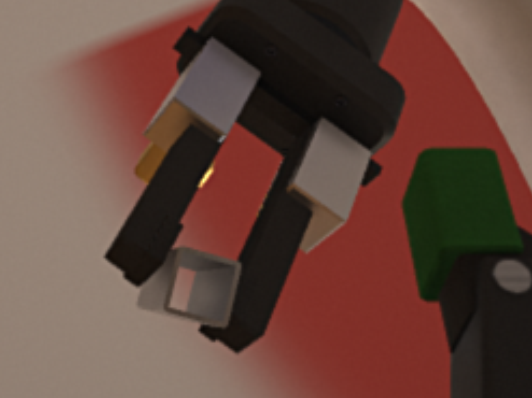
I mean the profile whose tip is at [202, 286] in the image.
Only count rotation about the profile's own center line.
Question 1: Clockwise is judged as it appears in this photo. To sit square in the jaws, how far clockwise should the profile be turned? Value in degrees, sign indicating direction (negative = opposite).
20

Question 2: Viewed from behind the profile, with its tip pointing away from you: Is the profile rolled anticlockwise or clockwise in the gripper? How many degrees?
20° clockwise
